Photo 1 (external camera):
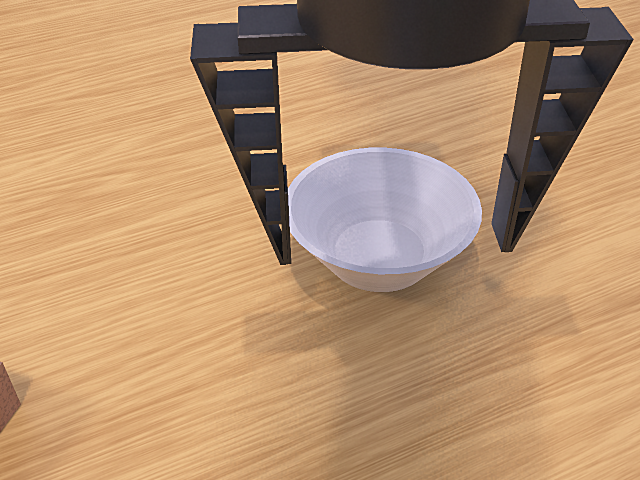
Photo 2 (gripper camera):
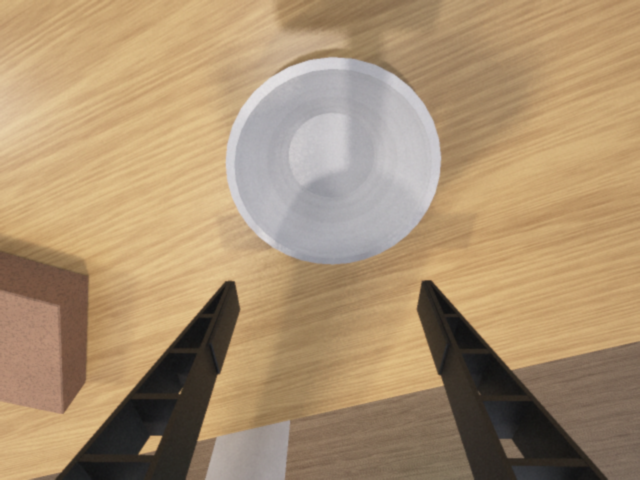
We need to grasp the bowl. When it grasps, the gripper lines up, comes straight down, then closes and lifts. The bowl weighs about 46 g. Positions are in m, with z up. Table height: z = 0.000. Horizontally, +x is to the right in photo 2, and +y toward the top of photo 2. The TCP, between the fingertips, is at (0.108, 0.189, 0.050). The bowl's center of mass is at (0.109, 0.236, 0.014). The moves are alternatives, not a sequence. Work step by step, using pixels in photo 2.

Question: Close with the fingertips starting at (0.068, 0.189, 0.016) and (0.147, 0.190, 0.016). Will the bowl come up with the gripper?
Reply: Open fingertips: (252, 252) and (403, 251)
Their height above the table: 0.016 m
Way in: clear.
The fingers overlap it by 0.015 m from their tips.
They only catch its edge, so the first finger pushes it aside.
Answer: No.

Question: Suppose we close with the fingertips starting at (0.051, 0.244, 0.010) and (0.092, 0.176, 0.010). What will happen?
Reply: Open fingertips: (203, 144) and (298, 266)
Their height above the table: 0.010 m
Way in: clear.
The fingers overlap it by 0.020 m from their tips.
They only catch its edge, so the first finger pushes it aside.
Answer: A finger catches its edge, and pushes it aside.
